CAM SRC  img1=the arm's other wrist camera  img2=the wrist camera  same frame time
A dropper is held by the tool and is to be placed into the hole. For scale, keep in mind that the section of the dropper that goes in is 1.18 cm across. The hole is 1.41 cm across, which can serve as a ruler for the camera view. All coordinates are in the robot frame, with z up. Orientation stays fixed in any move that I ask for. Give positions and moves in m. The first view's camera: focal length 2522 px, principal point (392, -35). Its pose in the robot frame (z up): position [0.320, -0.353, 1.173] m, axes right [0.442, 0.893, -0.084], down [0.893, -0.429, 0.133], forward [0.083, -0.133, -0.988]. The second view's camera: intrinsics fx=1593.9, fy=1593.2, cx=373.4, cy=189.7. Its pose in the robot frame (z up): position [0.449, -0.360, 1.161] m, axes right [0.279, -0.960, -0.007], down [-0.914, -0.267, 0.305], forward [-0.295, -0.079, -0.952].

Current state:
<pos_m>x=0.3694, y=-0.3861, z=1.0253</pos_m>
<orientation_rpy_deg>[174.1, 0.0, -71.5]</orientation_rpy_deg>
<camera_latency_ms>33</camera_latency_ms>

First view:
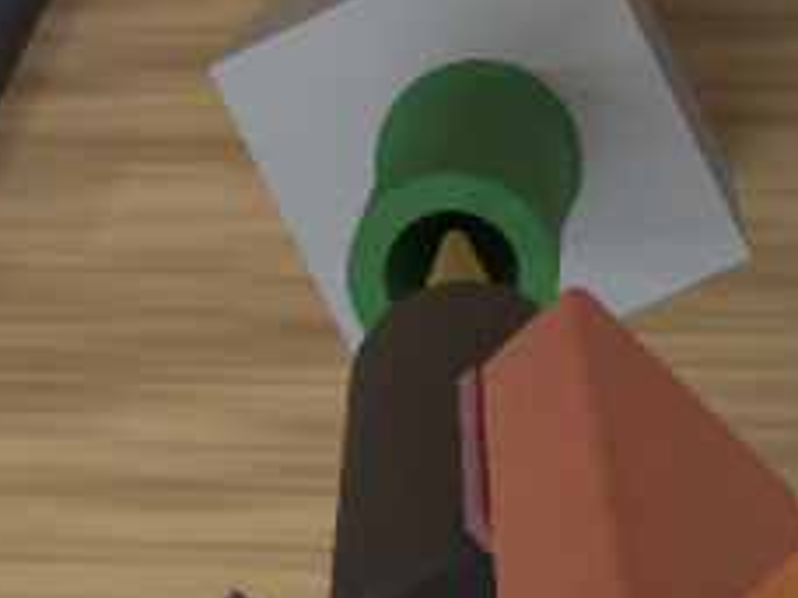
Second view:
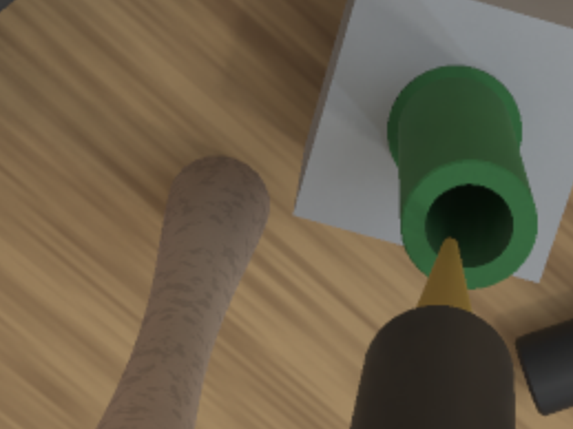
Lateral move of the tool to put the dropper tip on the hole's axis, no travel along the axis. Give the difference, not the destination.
x=0.0035, y=-0.0022, z=0.0000

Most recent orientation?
[174.1, 0.0, -71.5]
